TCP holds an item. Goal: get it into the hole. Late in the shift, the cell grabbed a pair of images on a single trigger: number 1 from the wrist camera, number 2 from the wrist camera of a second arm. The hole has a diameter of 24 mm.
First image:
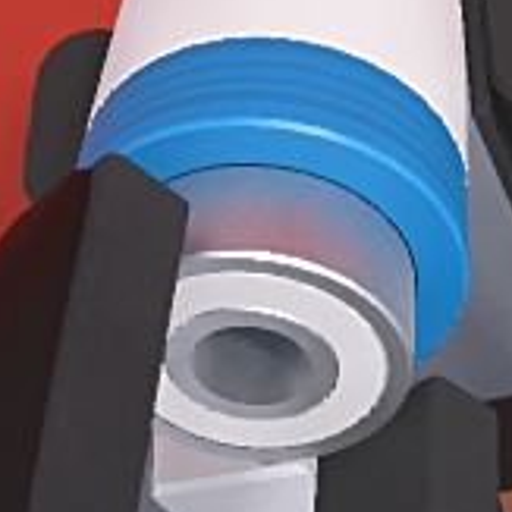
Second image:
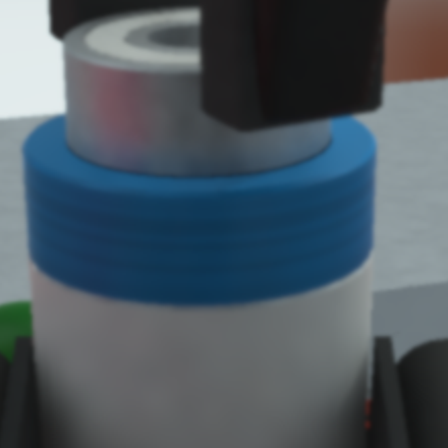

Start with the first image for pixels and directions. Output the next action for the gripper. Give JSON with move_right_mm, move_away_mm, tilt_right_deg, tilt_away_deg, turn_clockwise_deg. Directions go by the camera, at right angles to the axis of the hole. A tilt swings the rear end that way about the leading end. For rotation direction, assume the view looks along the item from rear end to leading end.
{"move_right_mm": 0.0, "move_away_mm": 0.0, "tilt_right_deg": 0, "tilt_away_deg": 0, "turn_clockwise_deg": 0}
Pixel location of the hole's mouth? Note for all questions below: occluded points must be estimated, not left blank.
(261, 277)
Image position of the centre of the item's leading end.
(261, 279)
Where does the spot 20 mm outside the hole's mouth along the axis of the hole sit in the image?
(237, 486)
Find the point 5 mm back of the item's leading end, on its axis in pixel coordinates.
(255, 327)
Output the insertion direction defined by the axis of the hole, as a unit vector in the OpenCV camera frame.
[0.00, -0.55, 0.84]
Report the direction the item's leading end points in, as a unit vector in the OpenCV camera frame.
[0.00, -0.55, 0.84]
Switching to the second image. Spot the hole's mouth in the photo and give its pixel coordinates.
(199, 137)
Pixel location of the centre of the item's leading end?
(198, 135)
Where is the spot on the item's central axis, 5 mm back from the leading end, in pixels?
(197, 80)
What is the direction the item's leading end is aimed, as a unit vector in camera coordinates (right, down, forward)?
[0.01, 0.89, 0.46]
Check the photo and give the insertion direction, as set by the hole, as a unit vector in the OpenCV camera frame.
[0.01, 0.89, 0.46]
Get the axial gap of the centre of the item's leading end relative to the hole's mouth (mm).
0.2 mm
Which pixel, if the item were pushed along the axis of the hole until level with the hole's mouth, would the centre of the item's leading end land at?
(198, 137)
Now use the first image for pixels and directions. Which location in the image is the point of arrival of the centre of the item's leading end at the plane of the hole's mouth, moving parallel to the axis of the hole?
(261, 278)
